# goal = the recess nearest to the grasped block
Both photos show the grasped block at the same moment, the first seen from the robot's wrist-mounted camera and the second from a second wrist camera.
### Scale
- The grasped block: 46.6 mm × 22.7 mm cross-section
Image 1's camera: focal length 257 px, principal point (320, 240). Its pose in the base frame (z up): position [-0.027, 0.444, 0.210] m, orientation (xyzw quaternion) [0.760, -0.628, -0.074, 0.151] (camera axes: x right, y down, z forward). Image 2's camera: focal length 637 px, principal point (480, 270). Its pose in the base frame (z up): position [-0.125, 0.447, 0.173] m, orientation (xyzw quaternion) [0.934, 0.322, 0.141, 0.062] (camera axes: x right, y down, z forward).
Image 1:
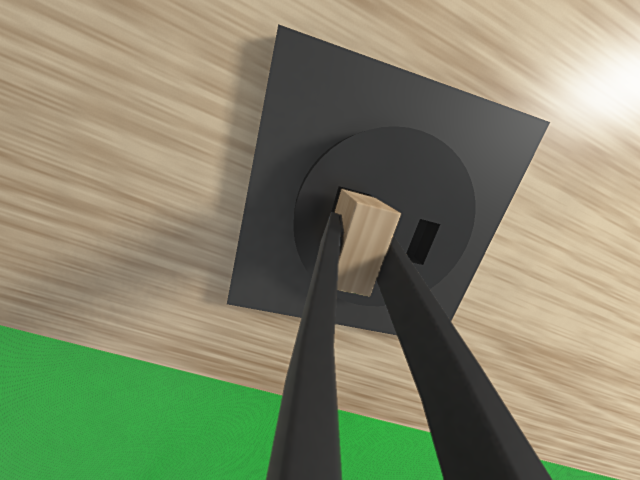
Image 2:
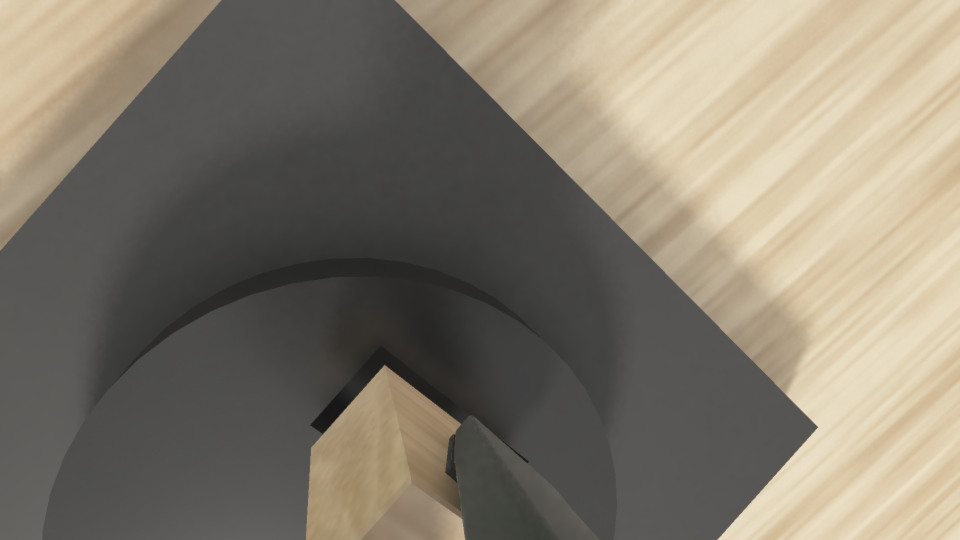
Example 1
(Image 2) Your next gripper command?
It's lined up and straight, so slide it straight in.
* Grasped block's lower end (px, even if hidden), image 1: (347, 227)
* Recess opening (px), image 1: (345, 223)
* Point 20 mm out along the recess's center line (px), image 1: (350, 232)
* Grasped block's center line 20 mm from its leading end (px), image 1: (353, 236)
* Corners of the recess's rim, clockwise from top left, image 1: (338, 186), (371, 195), (350, 257), (319, 250)
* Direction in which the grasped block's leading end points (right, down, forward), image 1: [-0.08, -0.32, 0.94]
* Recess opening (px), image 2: (424, 444)
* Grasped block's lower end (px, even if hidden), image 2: (431, 466)
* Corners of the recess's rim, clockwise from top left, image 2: (380, 345), (529, 461), (464, 533), (309, 425)
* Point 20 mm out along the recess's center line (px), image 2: (438, 490)
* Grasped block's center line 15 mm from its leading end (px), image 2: (442, 504)
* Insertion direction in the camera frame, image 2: [-0.22, -0.21, 0.95]
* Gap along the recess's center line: 10 mm
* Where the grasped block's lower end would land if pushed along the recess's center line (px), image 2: (424, 444)
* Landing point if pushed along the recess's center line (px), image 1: (345, 223)
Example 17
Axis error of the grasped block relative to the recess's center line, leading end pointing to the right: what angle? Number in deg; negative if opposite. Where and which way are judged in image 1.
0
